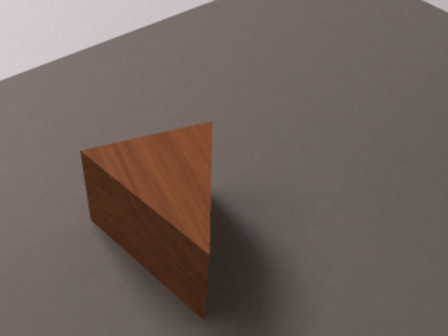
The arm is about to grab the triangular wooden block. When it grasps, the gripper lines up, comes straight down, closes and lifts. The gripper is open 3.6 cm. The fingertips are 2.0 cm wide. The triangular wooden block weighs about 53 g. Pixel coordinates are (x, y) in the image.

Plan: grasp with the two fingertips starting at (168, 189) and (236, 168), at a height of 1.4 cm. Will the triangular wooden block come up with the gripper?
No
